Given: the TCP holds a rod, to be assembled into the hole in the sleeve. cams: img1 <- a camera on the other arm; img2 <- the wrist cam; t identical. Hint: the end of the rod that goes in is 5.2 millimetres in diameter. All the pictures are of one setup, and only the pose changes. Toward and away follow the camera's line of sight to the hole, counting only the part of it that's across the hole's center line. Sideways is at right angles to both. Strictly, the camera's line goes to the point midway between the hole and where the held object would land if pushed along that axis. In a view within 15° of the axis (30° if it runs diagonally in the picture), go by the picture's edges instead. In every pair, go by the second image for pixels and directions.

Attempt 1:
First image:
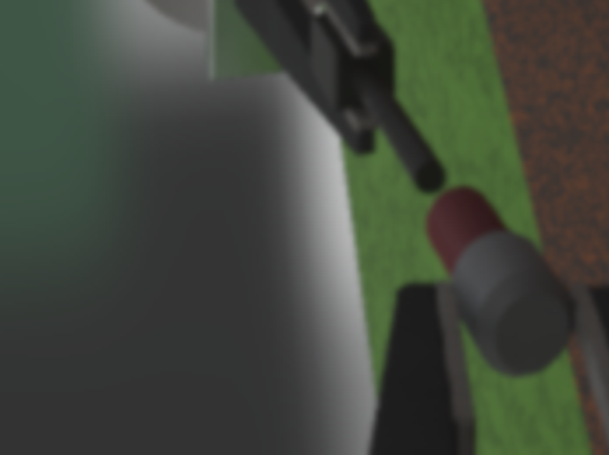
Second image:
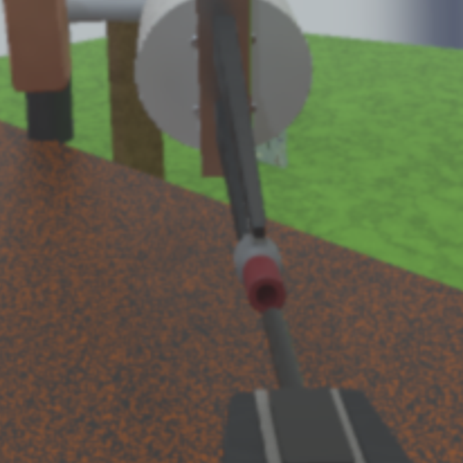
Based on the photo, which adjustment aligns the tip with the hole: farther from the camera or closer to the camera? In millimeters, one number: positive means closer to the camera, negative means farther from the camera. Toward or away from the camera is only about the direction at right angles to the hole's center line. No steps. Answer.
0.0
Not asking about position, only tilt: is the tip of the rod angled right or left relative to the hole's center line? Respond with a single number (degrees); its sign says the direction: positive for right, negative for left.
0
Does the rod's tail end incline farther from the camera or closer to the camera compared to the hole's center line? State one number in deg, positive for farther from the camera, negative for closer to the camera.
0
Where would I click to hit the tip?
(273, 318)
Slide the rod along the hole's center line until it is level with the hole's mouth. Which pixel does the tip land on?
(266, 295)

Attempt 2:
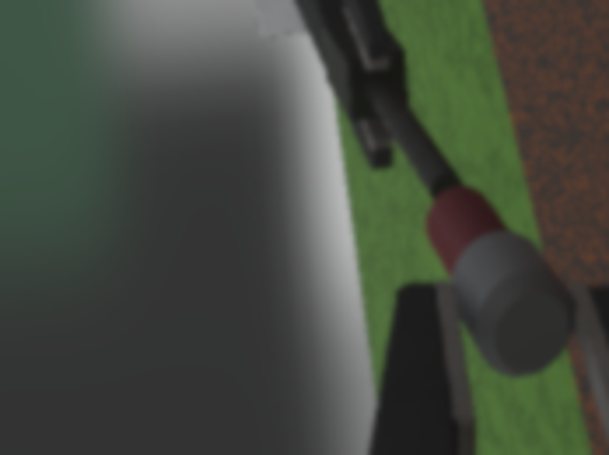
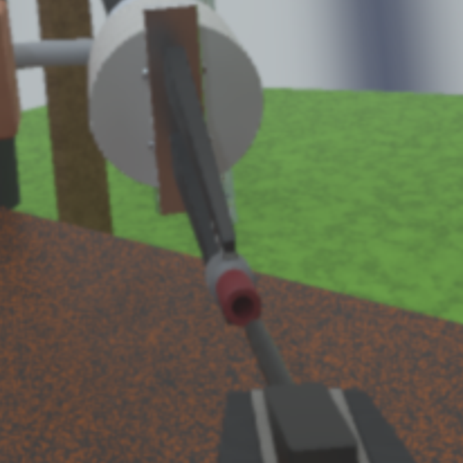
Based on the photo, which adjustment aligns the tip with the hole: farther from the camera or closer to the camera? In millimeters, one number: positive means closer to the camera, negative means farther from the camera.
+2.1
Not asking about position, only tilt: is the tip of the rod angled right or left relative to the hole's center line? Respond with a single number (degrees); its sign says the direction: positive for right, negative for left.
0
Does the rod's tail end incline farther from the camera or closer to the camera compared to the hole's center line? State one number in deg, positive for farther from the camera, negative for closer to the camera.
0
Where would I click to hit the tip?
(255, 331)
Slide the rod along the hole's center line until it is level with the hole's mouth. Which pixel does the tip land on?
(247, 314)

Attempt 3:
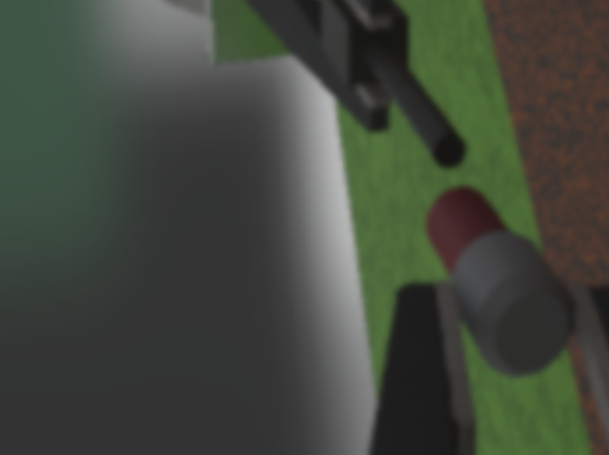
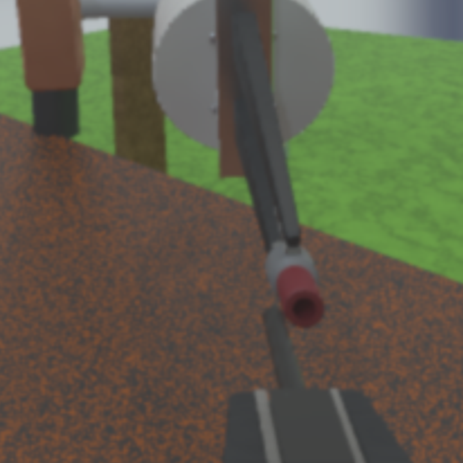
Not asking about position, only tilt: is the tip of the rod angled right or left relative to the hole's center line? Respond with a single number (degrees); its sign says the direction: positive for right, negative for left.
0
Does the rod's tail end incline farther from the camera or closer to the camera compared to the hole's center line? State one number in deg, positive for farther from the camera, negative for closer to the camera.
0
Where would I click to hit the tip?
(273, 317)
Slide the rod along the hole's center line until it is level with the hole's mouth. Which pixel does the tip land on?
(271, 310)

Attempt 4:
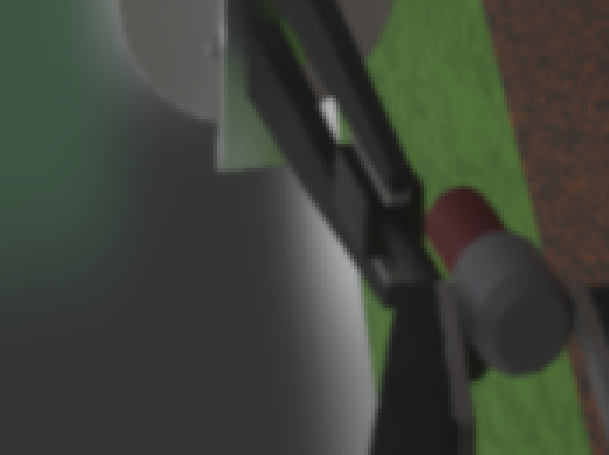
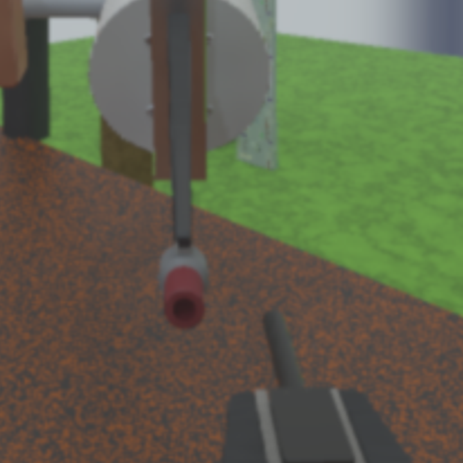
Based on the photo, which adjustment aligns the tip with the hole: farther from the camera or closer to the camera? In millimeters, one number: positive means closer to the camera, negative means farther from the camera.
+5.2
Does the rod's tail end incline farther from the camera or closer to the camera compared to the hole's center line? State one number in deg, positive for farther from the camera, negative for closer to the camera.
-1
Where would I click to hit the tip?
(273, 320)
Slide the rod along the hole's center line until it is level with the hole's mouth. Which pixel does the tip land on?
(273, 319)
